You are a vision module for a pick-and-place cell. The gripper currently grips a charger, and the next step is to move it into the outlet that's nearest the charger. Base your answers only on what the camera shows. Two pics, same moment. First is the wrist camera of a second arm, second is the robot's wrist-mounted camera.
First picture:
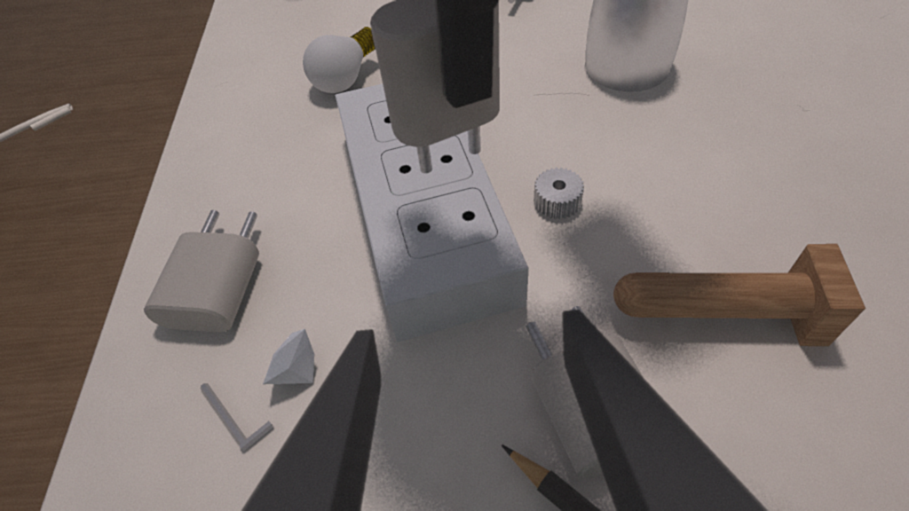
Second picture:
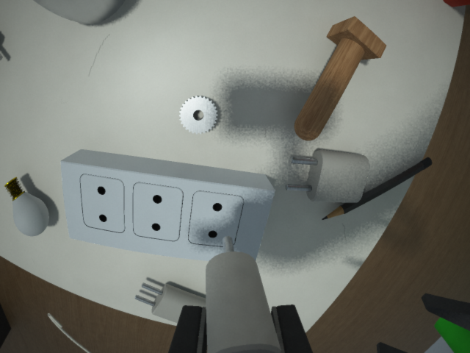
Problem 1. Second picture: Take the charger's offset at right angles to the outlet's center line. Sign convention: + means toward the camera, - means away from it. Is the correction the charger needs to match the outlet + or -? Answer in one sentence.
The correction is -.
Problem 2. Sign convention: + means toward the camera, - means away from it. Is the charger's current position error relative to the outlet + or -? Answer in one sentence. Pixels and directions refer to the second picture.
The error is +.
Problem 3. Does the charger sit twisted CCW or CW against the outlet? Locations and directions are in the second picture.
It sits twisted 10° CCW.
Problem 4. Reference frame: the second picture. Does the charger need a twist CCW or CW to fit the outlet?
It needs a 10° twist CW.
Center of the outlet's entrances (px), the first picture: x=446, y=221
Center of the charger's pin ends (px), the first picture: x=450, y=160
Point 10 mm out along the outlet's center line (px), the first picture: x=444, y=205
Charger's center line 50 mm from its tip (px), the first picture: x=437, y=33
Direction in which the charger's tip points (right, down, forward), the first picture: [0.07, 0.60, 0.80]
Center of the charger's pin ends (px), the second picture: x=227, y=256
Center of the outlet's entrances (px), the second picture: x=214, y=221
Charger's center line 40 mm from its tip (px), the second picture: x=237, y=328
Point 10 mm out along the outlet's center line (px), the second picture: x=215, y=230
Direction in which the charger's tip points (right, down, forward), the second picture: [-0.10, -0.35, 0.93]
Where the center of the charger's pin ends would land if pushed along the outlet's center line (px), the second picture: x=222, y=216
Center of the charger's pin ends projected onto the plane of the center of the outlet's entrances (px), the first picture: x=457, y=226
